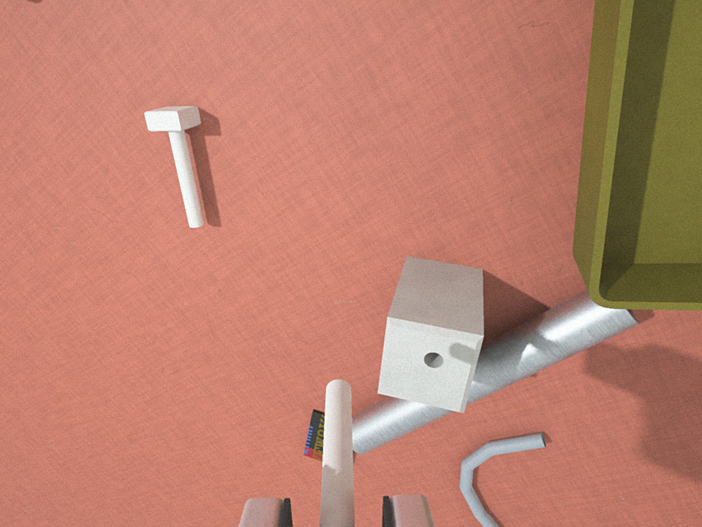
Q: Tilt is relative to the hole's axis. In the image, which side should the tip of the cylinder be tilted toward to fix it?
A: Right

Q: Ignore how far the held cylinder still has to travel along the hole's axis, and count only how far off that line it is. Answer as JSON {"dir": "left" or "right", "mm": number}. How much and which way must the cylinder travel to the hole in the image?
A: {"dir": "right", "mm": 21}

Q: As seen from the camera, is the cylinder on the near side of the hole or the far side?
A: near

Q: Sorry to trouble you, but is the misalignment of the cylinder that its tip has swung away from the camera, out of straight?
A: Yes
